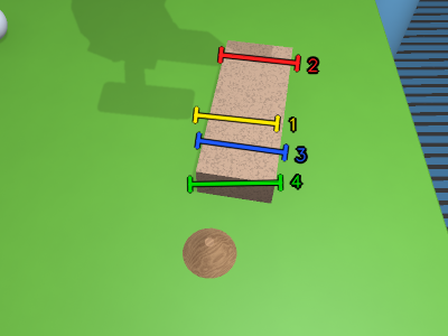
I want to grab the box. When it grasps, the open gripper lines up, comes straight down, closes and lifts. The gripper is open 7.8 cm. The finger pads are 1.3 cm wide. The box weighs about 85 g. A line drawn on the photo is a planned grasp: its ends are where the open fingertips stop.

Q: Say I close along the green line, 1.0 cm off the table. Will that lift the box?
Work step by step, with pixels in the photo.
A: Open fingertips: [190, 184] and [280, 182]
Way in: clear.
The fingers overlap it by 2.3 cm from their tips.
Width at the pads: 6.7 cm
Once gripped, the pads press on it about 5° from head-on.
Weight: about 85 g
Center of mass: [247, 115], 7.3 cm horizontally from the middle of where it's gripped
The pads can hold that.
Answer: Yes.
